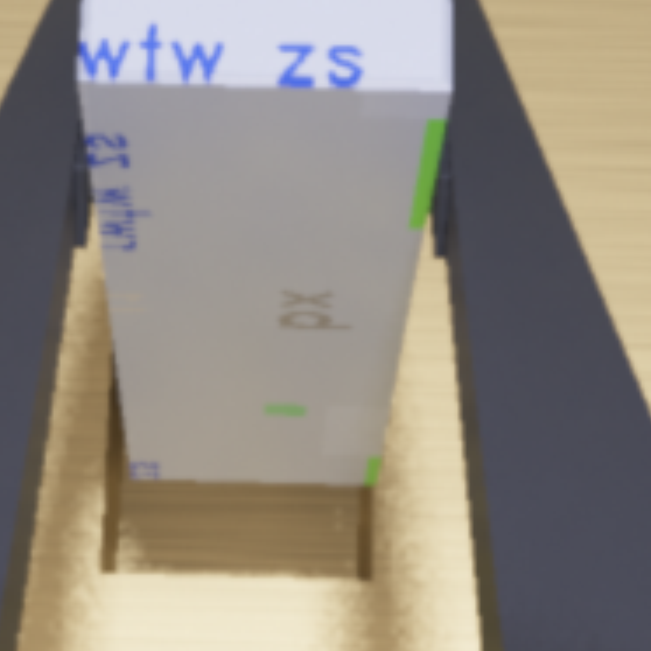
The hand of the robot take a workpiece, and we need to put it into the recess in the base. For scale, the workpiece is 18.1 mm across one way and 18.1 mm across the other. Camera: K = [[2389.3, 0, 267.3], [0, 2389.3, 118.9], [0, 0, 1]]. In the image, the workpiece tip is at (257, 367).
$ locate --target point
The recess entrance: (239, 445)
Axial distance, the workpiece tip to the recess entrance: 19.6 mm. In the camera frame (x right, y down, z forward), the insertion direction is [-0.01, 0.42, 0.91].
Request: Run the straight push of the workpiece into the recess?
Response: Yes. It's lined up and straight, so push it straight in.
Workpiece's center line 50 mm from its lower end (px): (265, 77)
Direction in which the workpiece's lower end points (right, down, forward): [-0.01, 0.42, 0.91]
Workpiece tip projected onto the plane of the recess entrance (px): (254, 445)
